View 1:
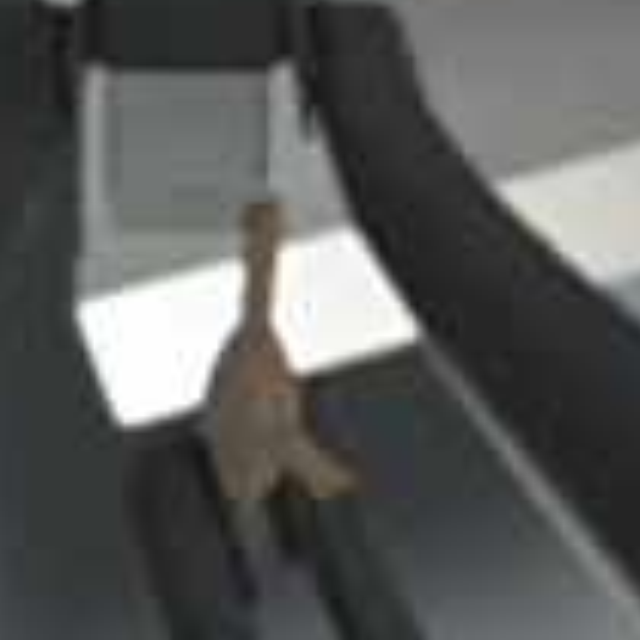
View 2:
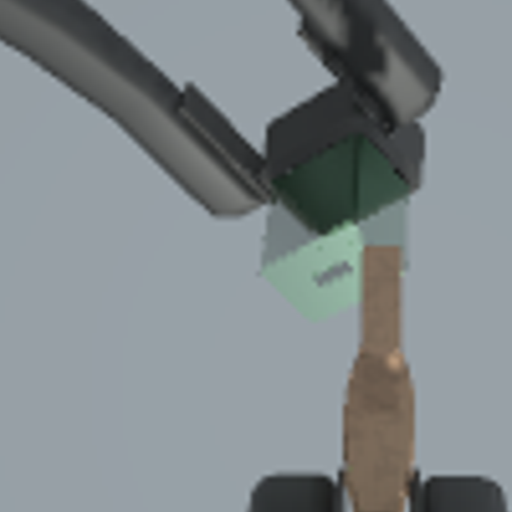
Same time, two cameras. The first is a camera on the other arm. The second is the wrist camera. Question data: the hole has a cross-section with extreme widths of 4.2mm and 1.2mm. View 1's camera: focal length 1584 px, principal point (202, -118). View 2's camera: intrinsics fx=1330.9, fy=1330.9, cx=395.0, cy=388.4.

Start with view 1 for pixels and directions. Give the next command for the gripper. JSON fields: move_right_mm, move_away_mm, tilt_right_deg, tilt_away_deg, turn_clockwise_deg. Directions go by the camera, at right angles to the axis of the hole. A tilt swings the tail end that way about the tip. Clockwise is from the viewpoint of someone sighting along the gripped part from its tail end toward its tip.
{"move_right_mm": -6.4, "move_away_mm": -0.2, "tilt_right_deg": 3, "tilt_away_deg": -6, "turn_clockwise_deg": -38}
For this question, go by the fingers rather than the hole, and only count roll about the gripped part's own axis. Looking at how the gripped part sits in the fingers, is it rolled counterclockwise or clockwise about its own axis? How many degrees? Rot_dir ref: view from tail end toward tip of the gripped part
Hard to tell from this view: somewhere between 11° clockwise and 25° counterclockwise. I'd look again from closer, or from another side.
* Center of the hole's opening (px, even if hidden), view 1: (186, 201)
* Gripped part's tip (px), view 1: (265, 203)
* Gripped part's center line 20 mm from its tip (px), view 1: (250, 393)
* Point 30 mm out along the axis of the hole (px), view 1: (185, 502)
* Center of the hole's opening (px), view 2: (332, 274)
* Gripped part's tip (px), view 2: (382, 249)
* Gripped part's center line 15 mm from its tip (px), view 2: (380, 370)
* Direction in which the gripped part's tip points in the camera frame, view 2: [0.01, -0.82, 0.58]
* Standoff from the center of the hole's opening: 0.2 mm
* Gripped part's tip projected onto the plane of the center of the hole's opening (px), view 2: (382, 247)
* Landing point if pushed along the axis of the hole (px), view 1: (265, 201)
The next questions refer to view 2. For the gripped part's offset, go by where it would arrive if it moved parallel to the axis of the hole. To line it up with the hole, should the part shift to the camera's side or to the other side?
the other side
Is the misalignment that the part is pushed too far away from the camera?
No
